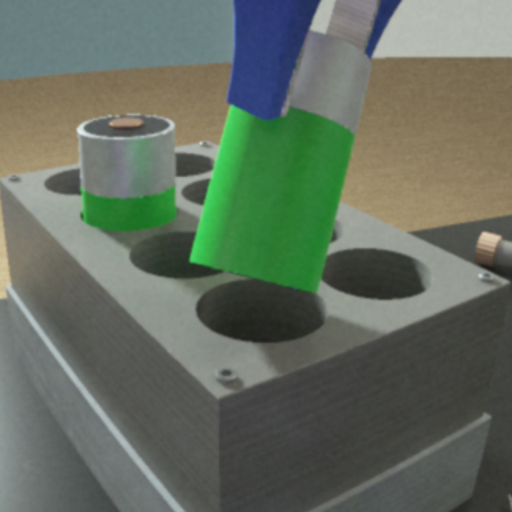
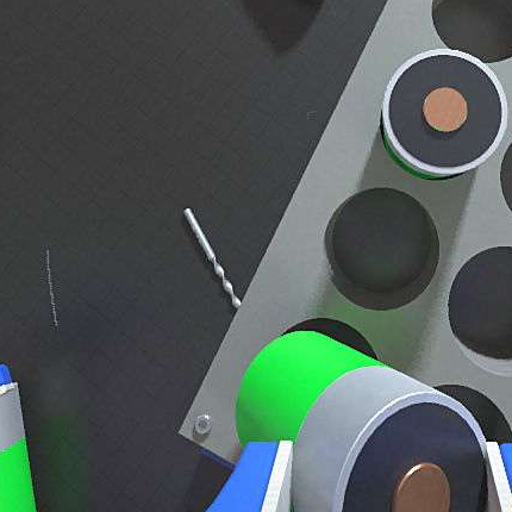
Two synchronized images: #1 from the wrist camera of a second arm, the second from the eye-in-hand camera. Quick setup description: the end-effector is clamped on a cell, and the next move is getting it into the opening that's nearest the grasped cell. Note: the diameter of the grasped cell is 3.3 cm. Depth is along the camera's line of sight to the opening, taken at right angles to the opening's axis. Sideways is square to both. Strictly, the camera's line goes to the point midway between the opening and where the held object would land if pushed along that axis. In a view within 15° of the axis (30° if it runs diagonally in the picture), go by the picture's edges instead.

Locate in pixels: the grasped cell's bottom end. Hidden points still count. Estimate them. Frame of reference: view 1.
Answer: [253, 278]

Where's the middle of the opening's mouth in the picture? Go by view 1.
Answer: [262, 308]

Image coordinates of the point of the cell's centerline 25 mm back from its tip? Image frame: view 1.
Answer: [277, 182]

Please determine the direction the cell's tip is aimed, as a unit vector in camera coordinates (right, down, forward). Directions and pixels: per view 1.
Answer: [-0.25, 0.97, -0.06]

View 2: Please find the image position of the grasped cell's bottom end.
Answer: [296, 399]

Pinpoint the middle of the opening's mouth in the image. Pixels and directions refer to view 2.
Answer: [320, 385]

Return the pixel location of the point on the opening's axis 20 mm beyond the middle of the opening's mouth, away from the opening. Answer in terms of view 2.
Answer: [311, 412]

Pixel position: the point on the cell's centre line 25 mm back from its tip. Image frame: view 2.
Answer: [335, 430]

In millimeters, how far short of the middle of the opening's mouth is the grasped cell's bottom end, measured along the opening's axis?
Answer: 11 mm

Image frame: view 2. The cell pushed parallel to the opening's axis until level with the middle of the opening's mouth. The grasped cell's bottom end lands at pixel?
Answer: [302, 385]

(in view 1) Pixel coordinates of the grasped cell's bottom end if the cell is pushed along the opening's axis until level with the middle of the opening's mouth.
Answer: [252, 316]

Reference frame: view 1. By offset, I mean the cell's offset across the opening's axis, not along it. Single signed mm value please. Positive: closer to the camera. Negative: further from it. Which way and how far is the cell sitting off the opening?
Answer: 4

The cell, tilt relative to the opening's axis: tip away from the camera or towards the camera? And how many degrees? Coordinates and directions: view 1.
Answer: 27° towards

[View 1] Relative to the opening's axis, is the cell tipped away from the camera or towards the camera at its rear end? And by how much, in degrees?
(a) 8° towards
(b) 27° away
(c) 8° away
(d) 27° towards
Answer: b

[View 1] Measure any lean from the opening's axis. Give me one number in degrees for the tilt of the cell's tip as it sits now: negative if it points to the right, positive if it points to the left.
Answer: +13°

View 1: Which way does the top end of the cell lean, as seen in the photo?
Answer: Right

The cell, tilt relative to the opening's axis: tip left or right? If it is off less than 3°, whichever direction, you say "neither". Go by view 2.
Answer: Left

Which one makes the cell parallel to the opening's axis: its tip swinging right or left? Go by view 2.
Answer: Right
